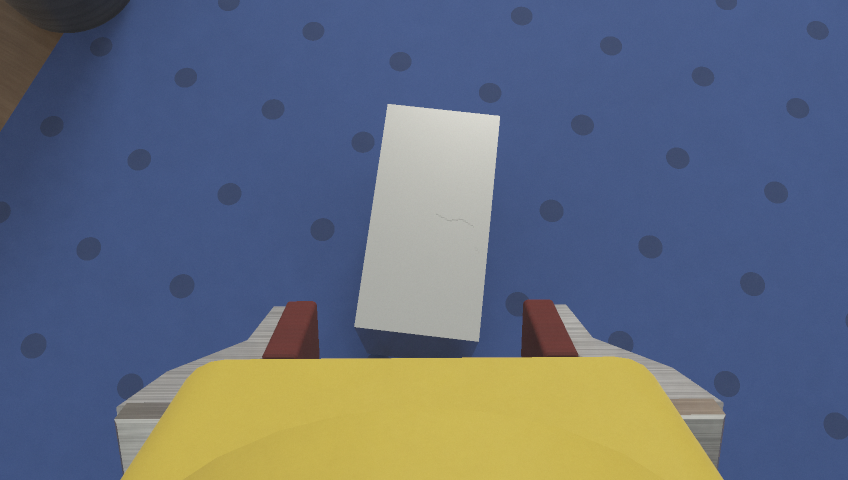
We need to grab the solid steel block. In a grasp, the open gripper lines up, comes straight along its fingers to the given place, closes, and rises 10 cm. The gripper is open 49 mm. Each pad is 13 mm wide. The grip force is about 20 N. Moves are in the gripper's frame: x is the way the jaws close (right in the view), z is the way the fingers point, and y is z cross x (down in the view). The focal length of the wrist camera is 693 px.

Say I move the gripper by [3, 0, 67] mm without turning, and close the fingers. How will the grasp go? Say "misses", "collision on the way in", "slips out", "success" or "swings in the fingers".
success
